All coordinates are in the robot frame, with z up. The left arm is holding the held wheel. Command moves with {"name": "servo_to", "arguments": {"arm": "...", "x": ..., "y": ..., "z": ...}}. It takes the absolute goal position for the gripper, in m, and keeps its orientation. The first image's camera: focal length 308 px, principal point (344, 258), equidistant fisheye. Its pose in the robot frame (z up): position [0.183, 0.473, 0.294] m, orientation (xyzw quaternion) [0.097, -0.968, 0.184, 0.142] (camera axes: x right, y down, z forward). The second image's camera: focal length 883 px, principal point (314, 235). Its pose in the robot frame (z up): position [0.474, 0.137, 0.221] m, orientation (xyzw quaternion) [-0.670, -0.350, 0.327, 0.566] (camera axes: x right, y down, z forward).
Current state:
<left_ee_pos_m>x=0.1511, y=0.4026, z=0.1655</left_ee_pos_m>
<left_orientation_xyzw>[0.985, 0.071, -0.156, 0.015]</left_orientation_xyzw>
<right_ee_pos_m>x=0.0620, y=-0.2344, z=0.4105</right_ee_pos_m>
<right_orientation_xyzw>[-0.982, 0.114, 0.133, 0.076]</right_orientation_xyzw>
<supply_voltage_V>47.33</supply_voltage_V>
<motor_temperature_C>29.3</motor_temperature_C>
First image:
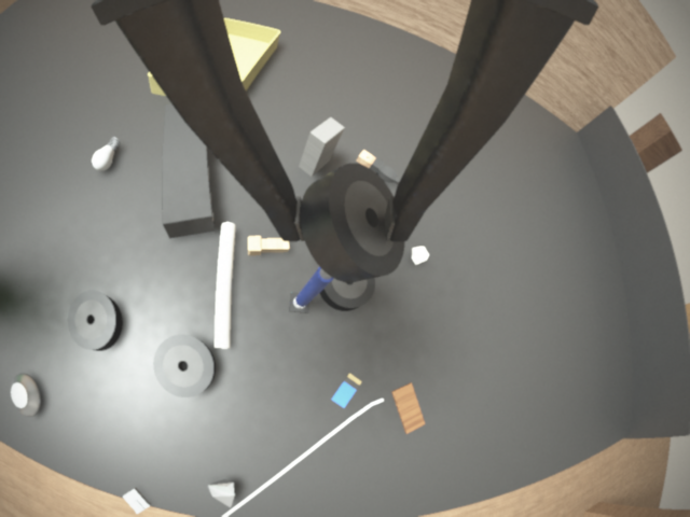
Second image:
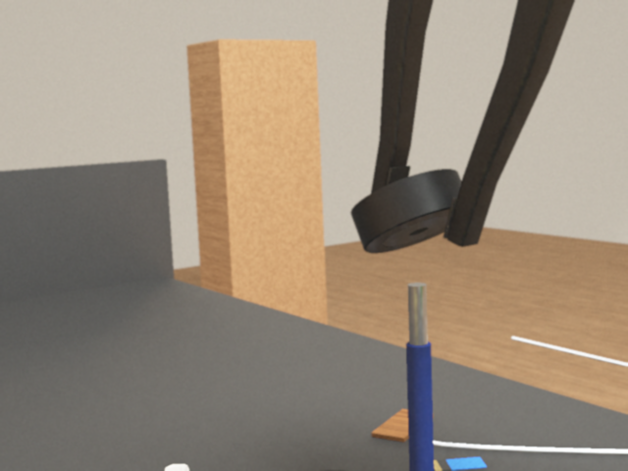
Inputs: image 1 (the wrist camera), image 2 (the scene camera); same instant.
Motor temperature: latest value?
29.3 C
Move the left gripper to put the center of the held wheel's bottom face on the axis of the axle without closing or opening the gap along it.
{"name": "servo_to", "arguments": {"arm": "left", "x": 0.1433, "y": 0.4071, "z": 0.1655}}
